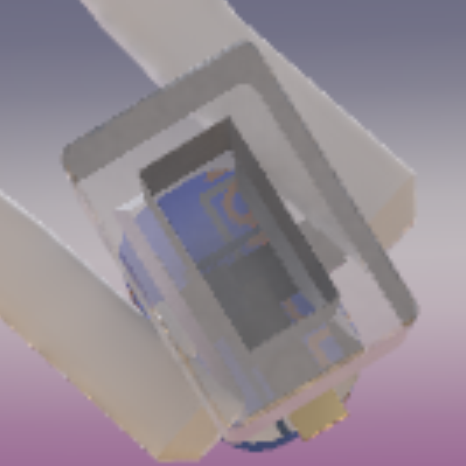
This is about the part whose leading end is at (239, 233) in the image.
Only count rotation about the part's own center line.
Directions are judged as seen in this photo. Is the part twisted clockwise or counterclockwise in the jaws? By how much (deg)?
Clockwise, 16.4°
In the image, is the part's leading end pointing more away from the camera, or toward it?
Toward
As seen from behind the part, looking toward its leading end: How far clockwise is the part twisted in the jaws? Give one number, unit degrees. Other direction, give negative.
-16.4
